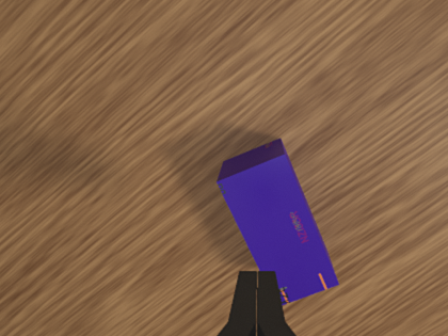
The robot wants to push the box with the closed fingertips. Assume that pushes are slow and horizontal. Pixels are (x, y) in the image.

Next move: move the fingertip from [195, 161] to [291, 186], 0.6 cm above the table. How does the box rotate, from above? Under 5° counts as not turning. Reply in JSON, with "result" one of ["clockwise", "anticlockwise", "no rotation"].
{"result": "clockwise"}
